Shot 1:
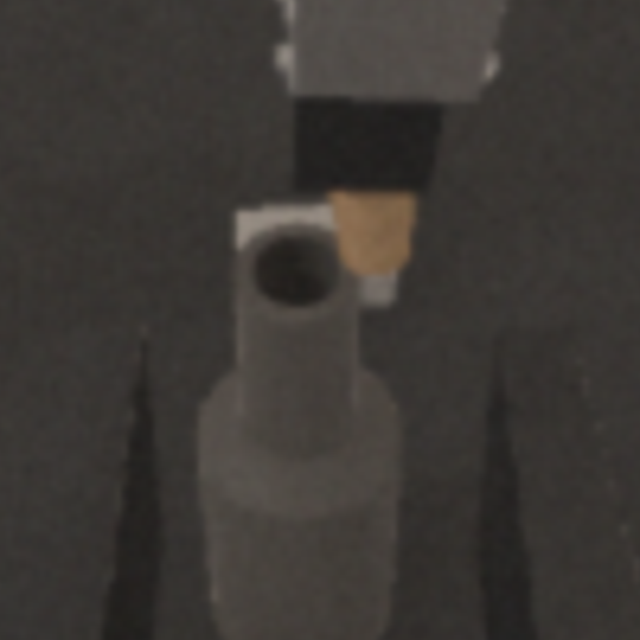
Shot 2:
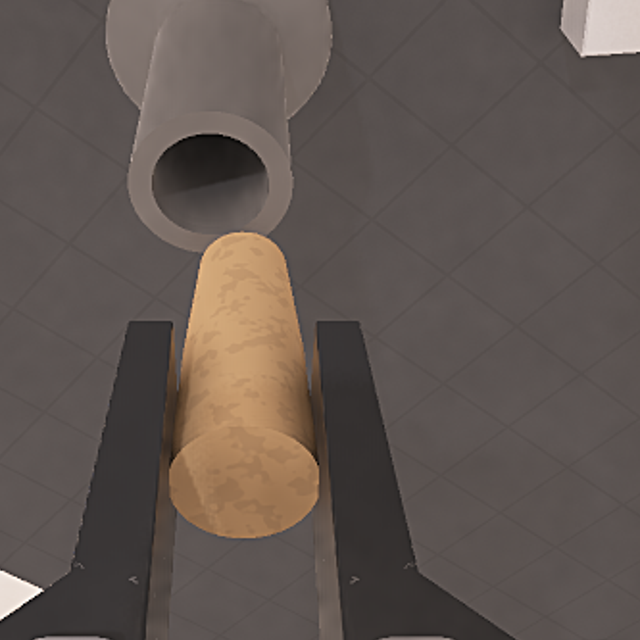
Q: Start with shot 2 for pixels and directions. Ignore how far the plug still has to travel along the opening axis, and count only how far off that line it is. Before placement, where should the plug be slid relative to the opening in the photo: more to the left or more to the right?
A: It should be slid more to the left.

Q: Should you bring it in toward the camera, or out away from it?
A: In toward the camera

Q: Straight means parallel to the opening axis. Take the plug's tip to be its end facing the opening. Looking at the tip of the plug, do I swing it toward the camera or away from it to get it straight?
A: Toward
